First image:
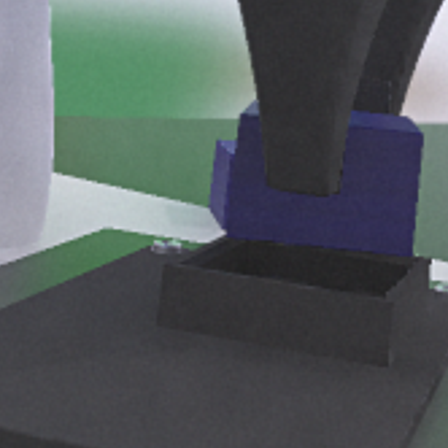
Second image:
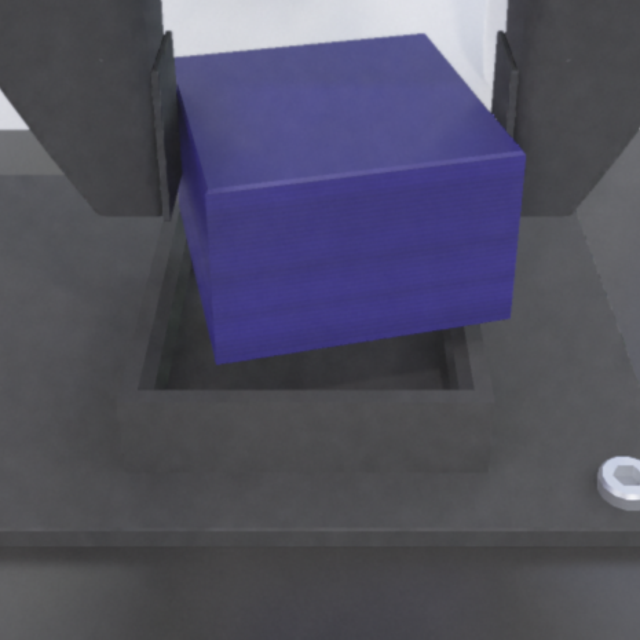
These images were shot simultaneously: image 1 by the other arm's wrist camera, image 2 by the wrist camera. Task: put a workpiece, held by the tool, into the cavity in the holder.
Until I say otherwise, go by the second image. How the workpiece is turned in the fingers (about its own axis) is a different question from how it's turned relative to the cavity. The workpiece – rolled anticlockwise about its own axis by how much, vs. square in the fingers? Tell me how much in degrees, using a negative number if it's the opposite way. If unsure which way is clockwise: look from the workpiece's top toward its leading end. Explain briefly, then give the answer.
Across its leading end, its midline runs from (195, 278) to (460, 241)
Square in the fingers, that would run from (195, 259) to (467, 259)
So it's rolled about 14° anticlockwise
Answer: 14

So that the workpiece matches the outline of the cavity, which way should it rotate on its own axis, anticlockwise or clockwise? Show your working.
Across its leading end, its midline runs from (195, 278) to (460, 241)
Matched to the cavity, that would run from (195, 259) to (467, 259)
So it's rolled about 14° anticlockwise
Answer: clockwise

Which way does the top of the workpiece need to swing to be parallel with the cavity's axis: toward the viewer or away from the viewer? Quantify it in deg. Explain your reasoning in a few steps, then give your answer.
Leading end at (331, 259)
20 mm back along its center line: (331, 103)
If it were straight, that would be at (331, 103)
The difference has a component of 0.0 px toward the viewer
At about 4.16 px/mm, that's 0.0 / 4.16 = 0.0 mm
Its top leans asin(0.0 / 20) = 0° that way
Answer: 0°

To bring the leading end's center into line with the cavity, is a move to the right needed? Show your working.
Leading end at (331, 259), cavity at (309, 290)
Gap along the axis ≈ 5.1 mm
Pushed straight in, it lands at (331, 295)
Its miss has a component of 22.2 px to the right
Scale that way ≈ 8.49 px/mm
Offset = 22.2 / 8.49 = 2.6 mm
Answer: no

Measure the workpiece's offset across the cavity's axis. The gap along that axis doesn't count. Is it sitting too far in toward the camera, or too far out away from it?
Too far in toward the camera

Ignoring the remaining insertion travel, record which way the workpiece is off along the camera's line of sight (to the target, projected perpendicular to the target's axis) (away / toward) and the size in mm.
Toward, 1.1 mm

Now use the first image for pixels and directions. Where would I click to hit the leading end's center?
(319, 230)

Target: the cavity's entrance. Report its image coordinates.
(307, 261)

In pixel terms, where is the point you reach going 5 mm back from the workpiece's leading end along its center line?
(322, 201)

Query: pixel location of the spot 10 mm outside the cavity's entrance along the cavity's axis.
(313, 203)

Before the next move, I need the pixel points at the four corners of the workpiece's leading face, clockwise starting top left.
(240, 206), (400, 223), (412, 257), (224, 237)

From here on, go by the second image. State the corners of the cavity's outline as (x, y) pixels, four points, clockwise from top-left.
(188, 217), (435, 217), (460, 381), (152, 381)

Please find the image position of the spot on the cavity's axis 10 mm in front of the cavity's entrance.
(308, 218)

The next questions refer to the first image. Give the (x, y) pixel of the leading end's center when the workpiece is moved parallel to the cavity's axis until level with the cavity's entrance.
(316, 259)
